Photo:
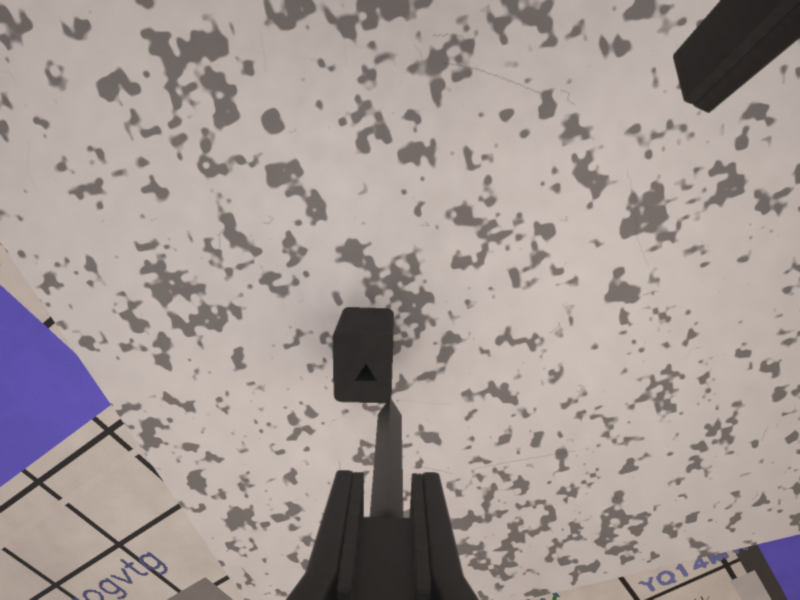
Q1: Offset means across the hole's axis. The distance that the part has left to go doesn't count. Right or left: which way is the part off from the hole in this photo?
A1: It's off to the right.
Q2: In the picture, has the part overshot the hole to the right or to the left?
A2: It has overshot to the right.
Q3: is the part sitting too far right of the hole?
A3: yes
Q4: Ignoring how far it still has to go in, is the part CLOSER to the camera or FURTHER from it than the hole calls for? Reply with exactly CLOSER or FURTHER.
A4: CLOSER
